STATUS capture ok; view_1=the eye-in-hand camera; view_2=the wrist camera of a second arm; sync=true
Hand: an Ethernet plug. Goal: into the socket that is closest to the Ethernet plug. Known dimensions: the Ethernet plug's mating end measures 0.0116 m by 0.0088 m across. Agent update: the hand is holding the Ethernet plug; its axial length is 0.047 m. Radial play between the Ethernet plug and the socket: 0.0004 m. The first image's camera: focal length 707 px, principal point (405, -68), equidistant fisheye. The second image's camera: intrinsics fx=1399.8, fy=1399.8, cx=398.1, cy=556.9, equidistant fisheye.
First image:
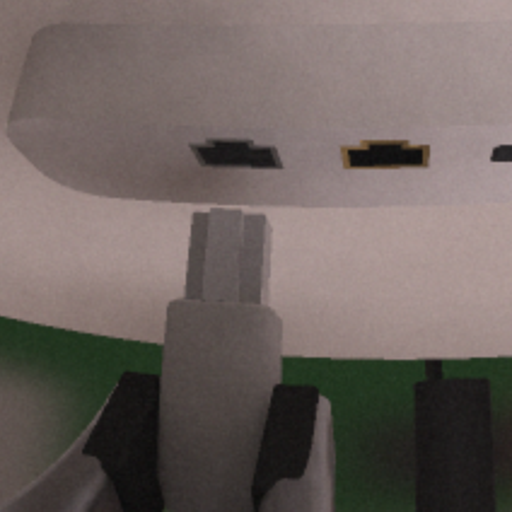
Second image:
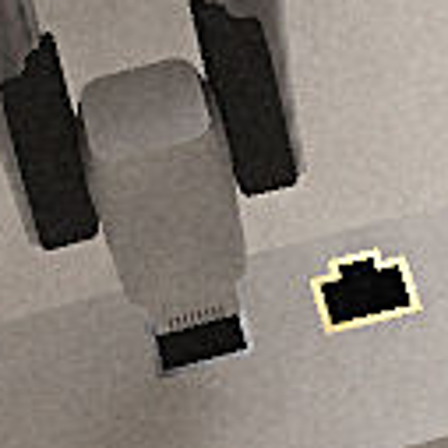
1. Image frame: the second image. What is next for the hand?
It's lined up and straight, so slide it straight in.
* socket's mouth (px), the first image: (236, 156)
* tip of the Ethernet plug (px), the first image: (233, 219)
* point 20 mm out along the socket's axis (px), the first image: (226, 272)
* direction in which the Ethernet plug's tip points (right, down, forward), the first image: [-0.03, -0.74, 0.67]
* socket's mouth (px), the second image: (199, 338)
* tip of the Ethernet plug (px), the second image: (193, 304)
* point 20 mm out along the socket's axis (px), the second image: (182, 272)
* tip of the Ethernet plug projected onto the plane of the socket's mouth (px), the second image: (202, 338)
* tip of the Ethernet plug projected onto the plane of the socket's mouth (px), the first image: (238, 157)
